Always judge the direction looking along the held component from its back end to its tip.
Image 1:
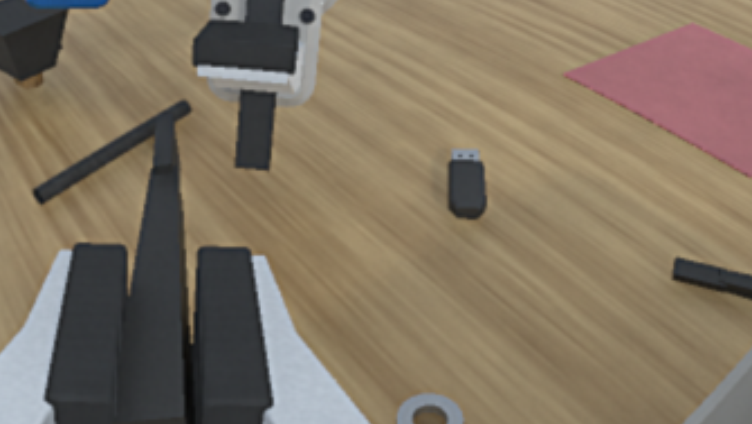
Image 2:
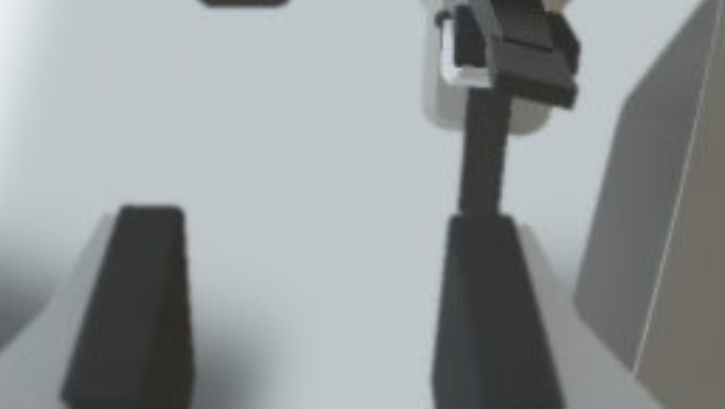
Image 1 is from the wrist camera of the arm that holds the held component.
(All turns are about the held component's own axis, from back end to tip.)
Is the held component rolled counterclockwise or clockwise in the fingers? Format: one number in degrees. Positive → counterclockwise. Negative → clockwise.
10
